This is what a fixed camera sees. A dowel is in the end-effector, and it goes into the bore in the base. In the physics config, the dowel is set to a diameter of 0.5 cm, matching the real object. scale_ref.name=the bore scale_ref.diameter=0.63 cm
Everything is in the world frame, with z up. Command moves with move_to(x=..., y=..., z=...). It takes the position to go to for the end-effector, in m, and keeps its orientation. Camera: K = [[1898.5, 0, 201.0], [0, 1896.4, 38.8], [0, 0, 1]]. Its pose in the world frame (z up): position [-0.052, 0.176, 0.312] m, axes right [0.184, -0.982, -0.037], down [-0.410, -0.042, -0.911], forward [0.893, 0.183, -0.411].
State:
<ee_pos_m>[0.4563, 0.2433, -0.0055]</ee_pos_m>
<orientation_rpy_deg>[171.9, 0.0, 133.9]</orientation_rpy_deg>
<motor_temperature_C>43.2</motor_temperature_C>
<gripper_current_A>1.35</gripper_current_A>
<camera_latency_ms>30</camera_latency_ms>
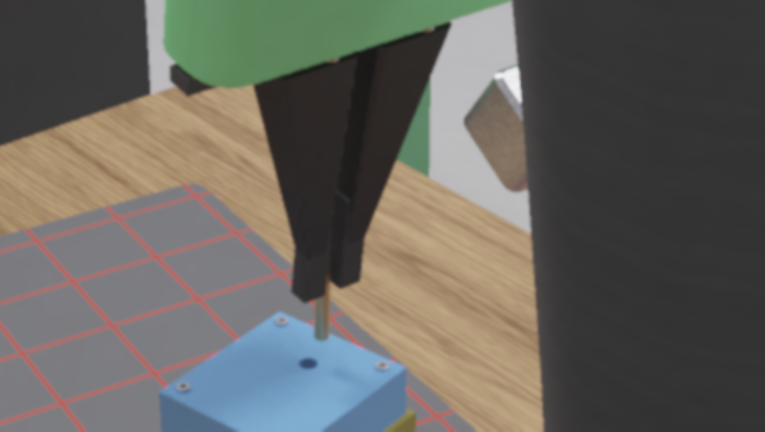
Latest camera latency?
30 ms

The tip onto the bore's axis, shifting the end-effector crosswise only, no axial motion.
move_to(x=0.4571, y=0.2479, z=-0.0055)
